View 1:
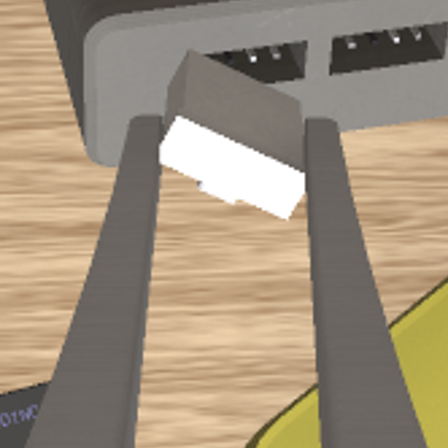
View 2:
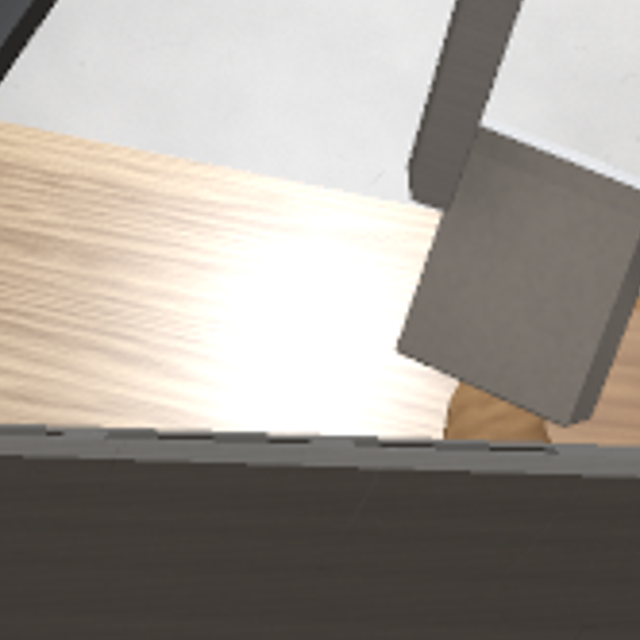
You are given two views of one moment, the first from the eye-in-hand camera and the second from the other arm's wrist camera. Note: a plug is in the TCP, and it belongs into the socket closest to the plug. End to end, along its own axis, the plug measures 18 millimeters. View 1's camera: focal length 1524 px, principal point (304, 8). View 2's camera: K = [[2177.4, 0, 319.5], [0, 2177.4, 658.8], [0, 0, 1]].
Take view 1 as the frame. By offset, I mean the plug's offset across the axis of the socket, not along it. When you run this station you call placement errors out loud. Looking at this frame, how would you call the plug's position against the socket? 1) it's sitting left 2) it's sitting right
1

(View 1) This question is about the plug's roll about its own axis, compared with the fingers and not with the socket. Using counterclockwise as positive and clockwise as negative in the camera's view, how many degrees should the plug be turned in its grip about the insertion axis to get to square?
+27°

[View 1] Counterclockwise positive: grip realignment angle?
+27°

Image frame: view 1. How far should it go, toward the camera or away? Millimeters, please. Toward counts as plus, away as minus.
-1 mm

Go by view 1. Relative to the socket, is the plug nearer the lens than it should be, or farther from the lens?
Nearer

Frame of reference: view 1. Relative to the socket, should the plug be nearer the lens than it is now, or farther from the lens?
Farther

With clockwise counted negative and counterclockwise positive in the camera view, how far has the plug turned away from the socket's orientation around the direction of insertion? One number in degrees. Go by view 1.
-27°

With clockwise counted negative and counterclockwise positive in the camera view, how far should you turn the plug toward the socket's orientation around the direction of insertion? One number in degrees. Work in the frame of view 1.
+27°

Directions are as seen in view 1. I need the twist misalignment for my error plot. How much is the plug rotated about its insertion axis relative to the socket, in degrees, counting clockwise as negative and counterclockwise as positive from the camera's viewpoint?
-27°

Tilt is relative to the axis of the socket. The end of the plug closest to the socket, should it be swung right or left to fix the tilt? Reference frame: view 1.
It should be swung left.

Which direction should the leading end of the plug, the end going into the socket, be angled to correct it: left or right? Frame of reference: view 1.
left

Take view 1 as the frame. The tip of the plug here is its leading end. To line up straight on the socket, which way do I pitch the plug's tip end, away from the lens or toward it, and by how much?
Toward the lens, 18°

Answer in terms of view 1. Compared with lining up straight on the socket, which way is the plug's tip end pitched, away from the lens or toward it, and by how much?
Away from the lens, 18°
